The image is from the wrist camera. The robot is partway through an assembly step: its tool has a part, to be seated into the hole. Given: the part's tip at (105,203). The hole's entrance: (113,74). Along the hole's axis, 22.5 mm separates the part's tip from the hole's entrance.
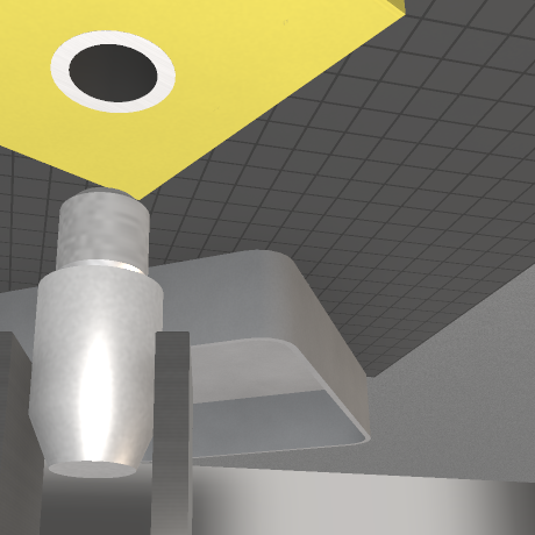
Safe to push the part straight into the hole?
Yes. It's lined up and straight, so guide it straight in.

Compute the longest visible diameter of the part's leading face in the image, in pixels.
62 px

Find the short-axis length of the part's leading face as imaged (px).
31 px

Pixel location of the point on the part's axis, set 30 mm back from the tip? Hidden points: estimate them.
(95,403)

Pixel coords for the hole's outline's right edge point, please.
(157,78)

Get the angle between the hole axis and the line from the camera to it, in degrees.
52°

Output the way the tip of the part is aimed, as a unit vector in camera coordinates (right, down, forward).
[0.00, -0.94, 0.34]

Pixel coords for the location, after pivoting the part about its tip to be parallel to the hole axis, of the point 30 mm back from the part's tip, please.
(95,403)

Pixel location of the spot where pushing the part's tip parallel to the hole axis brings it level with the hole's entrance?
(111,74)

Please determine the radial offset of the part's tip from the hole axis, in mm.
0 mm
